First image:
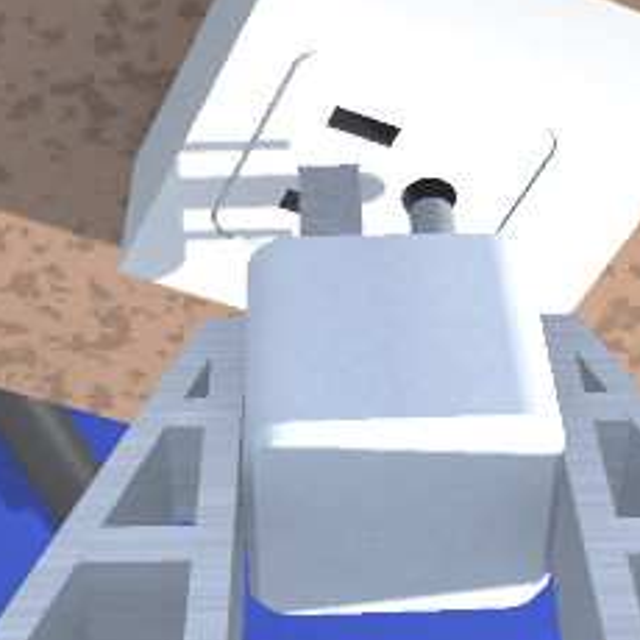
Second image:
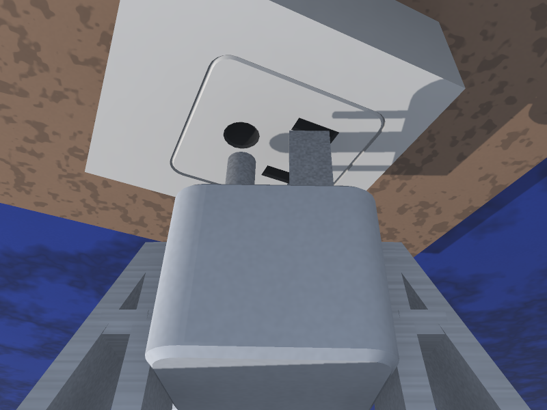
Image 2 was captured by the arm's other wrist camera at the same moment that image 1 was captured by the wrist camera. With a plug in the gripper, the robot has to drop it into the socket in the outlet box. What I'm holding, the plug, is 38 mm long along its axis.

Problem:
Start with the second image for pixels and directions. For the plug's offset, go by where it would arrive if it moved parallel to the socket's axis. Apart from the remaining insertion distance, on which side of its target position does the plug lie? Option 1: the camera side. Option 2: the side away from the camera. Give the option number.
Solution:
1

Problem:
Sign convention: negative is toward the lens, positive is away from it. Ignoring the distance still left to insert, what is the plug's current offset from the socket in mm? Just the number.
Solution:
-0.6
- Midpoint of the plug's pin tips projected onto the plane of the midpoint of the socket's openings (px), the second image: (276,143)

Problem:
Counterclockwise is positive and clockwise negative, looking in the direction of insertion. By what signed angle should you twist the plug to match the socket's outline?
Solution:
-25°
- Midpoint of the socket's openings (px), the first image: (381,182)

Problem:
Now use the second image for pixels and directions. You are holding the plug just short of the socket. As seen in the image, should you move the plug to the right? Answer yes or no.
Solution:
No

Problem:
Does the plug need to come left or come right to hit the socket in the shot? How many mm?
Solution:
Left, 0.7 mm
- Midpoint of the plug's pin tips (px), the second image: (276,159)
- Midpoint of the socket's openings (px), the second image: (272,146)
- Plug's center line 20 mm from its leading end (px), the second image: (274,261)
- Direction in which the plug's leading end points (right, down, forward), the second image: [0.02, -0.78, 0.62]
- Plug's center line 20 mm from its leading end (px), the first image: (388,357)
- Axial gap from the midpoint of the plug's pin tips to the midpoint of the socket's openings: 3.9 mm
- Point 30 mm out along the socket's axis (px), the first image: (397,404)
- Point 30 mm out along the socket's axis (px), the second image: (270,301)
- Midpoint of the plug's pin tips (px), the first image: (376,211)
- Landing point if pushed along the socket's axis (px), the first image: (374,187)
